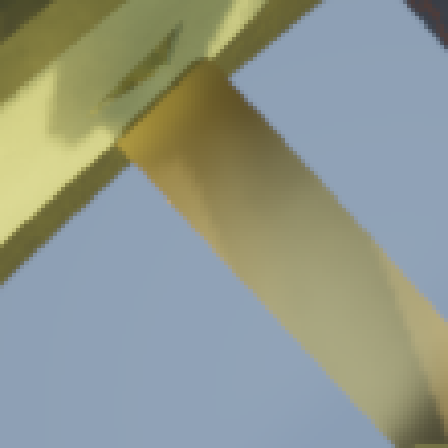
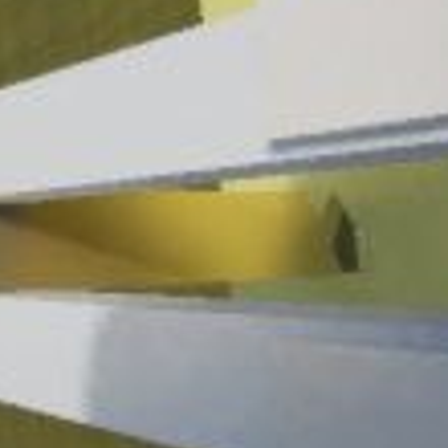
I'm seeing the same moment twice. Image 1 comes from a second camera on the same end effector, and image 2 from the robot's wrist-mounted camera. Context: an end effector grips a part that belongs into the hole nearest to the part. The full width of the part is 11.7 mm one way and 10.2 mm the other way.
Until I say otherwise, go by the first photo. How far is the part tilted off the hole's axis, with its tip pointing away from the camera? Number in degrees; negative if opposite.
0
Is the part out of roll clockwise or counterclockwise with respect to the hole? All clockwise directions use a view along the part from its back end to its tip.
Clockwise
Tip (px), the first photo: (164, 94)
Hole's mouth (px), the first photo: (145, 68)
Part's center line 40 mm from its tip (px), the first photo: (441, 400)
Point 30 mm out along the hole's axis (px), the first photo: (358, 302)
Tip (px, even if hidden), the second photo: (313, 246)
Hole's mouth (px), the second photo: (336, 244)
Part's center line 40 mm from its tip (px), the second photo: (35, 255)
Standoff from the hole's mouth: 3 mm
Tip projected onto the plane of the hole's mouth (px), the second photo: (328, 245)
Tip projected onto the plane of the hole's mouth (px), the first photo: (145, 72)
